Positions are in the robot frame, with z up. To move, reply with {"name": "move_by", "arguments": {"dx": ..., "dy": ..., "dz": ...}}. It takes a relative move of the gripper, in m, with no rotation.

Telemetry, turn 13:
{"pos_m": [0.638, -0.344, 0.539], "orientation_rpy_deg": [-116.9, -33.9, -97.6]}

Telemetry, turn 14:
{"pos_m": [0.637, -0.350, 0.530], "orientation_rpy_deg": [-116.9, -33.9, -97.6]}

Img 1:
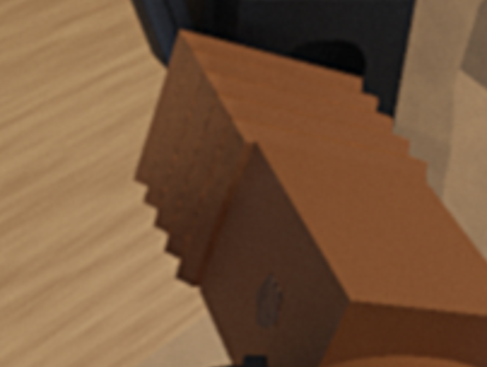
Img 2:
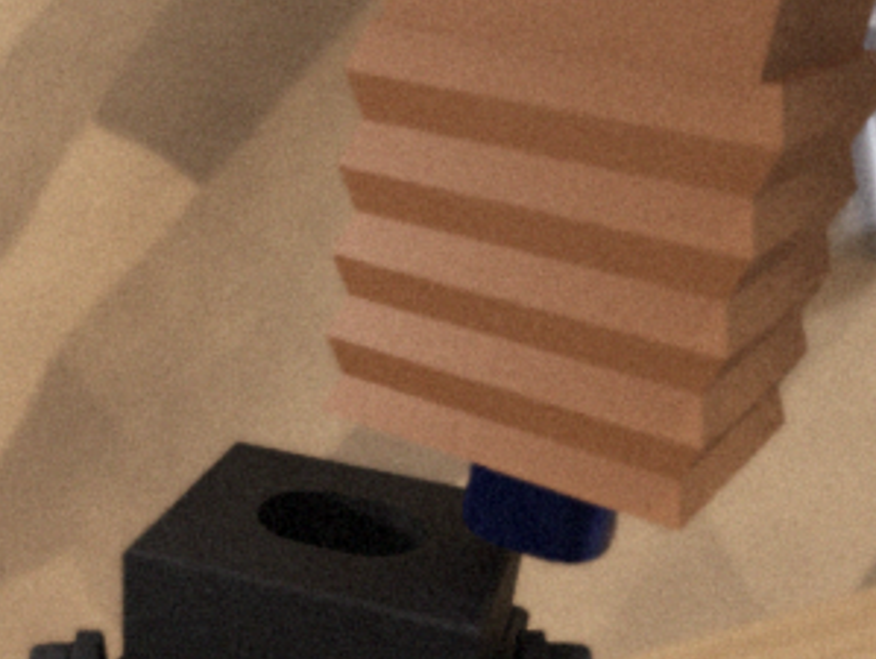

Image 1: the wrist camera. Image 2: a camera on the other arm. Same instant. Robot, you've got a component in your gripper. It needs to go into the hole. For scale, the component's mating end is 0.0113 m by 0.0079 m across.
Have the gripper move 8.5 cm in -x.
{"name": "move_by", "arguments": {"dx": -0.085, "dy": 0.000, "dz": 0.000}}
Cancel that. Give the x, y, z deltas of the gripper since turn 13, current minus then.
[-0.001, -0.006, -0.009]
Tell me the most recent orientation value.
[-116.9, -33.9, -97.6]
